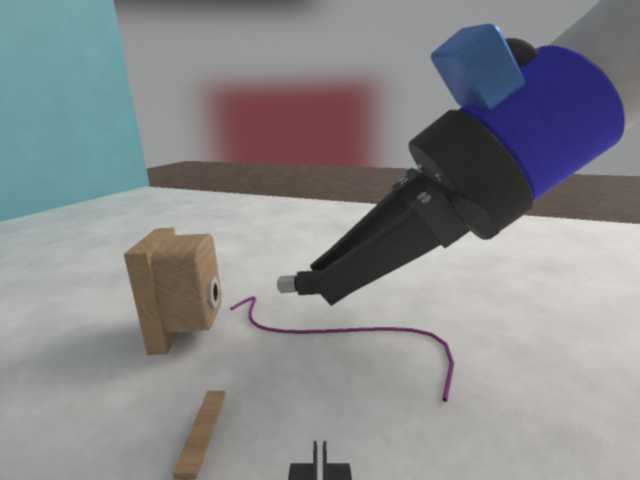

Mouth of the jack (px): (215, 292)
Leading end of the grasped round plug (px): (278, 284)
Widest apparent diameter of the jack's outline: 18 px
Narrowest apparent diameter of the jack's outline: 5 px
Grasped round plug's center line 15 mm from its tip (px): (299, 283)
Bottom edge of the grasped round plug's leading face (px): (278, 290)
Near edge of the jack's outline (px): (213, 292)
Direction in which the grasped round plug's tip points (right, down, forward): [-0.99, 0.08, 0.10]
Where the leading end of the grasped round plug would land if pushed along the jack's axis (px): (214, 287)

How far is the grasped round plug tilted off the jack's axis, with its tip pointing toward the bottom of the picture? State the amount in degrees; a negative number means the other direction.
1

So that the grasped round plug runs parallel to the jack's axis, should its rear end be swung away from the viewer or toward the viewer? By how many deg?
Away, 7 degrees

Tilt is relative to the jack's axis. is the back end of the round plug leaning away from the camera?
no

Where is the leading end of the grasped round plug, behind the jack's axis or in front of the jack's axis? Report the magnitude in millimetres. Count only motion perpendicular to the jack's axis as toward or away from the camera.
Can't tell exactly from this view: probably between 5.0 mm in front and 6.0 mm behind. A closer look or another angle would help.
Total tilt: 7 degrees
